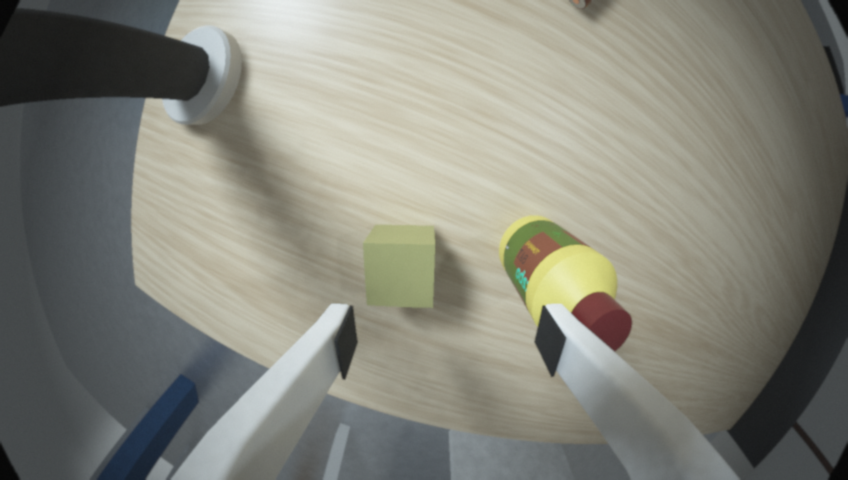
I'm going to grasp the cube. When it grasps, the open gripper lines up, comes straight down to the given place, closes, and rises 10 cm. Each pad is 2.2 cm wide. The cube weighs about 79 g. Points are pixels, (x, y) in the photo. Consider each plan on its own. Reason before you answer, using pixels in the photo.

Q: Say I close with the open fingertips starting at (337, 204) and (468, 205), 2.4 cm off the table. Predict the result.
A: Way in: clear.
Between the pads: nothing. They close 0.9 cm to the side of it.
Answer: The fingers miss it, and close on air.

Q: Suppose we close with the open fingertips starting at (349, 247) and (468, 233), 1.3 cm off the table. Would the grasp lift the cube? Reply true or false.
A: Way in: clear.
The fingers overlap it by 3.1 cm from their tips.
Width at the pads: 4.6 cm
Once gripped, the pads press on it about 5° from head-on.
Weight: about 79 g
Center of mass: (401, 263), 1.6 cm horizontally from the middle of where it's gripped
The pads can hold that.
Answer: true

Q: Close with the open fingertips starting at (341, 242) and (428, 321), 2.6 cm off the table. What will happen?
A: Way in: clear.
The fingers overlap it by 1.9 cm from their tips.
They meet a corner or a slope.
That's too steep for friction to hold.
Answer: It slips out as the fingers close.

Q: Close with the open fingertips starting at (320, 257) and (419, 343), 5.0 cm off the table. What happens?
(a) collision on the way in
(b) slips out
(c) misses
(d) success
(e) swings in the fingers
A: Way in: clear.
Between the pads: nothing. They close 0.5 cm short of it.
Answer: c

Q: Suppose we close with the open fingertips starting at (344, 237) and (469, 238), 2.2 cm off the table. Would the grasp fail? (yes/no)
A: Way in: clear.
The fingers overlap it by 2.3 cm from their tips.
Width at the pads: 4.4 cm
Once gripped, the pads press on it head-on.
Weight: about 79 g
Center of mass: (401, 263), 1.8 cm horizontally from the middle of where it's gripped
The pads can hold that.
Answer: no
